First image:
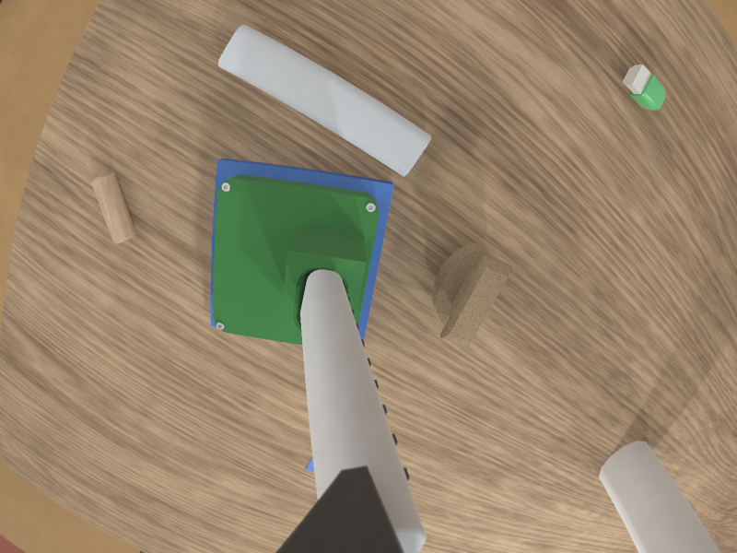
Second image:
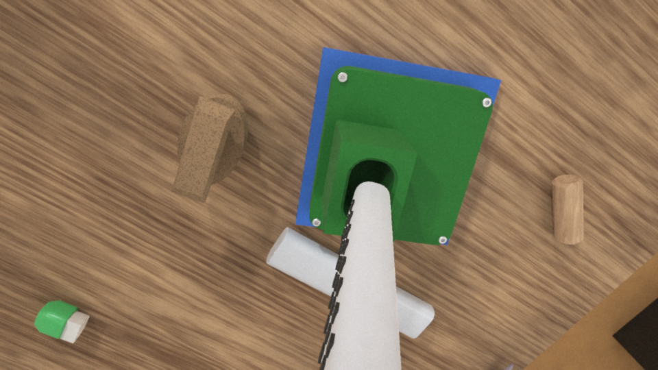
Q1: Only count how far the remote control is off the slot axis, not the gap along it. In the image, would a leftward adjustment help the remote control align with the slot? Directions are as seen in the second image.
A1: No
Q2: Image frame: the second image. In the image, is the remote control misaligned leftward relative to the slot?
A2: Yes
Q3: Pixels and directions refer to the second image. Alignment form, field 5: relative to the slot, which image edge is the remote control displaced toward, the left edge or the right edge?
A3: Left edge
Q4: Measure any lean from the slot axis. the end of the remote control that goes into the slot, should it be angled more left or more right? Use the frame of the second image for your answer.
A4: left
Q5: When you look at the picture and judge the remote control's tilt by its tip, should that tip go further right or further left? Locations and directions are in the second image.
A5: The tip should go further left.
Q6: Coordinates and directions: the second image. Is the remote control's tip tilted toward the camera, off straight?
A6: No.
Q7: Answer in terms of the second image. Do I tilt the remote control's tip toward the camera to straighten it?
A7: Yes.
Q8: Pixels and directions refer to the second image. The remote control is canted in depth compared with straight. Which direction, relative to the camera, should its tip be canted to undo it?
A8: Toward the camera
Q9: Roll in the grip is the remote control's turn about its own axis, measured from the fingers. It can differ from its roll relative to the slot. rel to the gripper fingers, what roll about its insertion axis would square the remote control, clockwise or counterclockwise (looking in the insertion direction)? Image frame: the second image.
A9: counterclockwise
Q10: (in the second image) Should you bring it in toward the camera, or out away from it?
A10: In toward the camera
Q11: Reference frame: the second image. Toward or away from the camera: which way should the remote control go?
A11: Toward the camera
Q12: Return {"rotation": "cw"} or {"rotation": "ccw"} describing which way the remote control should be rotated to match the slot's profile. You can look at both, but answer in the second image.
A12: {"rotation": "ccw"}
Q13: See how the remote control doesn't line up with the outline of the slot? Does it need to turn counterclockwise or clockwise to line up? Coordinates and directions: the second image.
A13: counterclockwise
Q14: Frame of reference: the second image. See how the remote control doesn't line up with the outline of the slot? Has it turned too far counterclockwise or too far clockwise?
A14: clockwise
